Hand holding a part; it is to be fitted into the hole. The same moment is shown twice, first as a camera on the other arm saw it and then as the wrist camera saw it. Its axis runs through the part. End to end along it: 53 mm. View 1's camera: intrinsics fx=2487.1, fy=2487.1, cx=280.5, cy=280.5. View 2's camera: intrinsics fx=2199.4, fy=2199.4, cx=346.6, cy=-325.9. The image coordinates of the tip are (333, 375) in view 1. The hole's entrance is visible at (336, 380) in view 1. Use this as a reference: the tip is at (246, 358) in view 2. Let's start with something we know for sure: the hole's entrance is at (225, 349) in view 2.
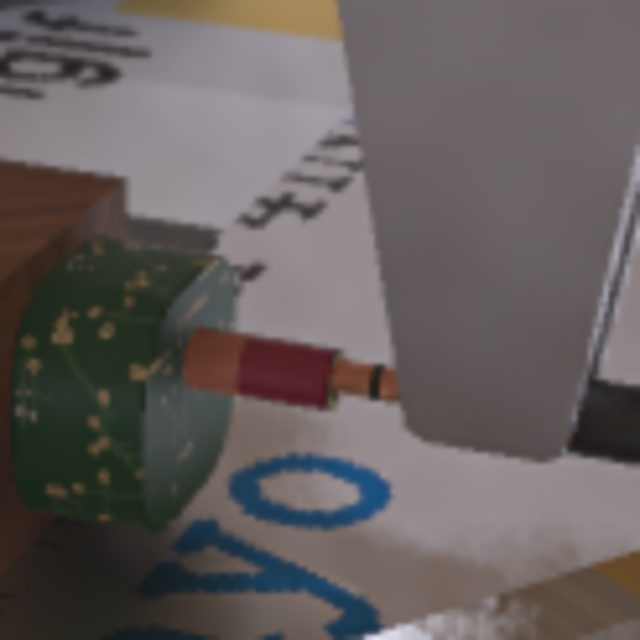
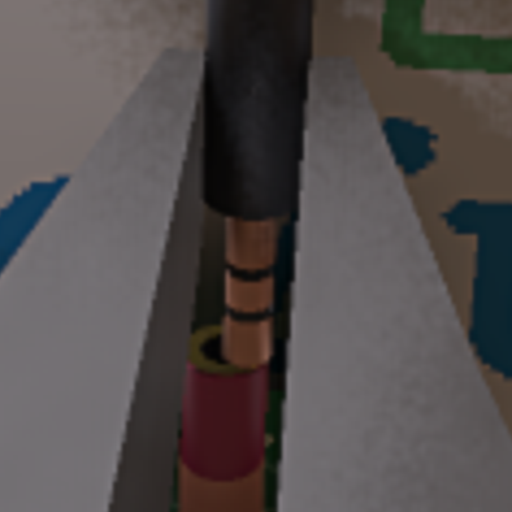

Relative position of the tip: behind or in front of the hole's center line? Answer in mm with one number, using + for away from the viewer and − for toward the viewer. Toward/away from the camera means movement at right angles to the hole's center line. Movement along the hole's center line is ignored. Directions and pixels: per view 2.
-1.3

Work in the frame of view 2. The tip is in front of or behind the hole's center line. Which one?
In front

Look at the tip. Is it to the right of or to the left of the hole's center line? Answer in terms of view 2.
Right

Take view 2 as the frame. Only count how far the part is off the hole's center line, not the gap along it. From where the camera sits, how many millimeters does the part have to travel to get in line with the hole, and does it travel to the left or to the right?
1.6 mm, to the left
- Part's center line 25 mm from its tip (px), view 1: (583, 416)
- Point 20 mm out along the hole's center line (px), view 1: (533, 413)
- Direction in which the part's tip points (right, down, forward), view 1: [-0.95, -0.15, 0.29]
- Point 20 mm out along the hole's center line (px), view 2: (234, 110)
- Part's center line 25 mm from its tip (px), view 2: (258, 55)
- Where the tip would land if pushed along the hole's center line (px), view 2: (246, 360)
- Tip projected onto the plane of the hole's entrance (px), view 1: (332, 375)

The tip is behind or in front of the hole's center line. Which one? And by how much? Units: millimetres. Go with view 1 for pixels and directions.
In front, 2.0 mm

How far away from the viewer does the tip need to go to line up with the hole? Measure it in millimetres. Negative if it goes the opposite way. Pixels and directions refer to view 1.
2.0
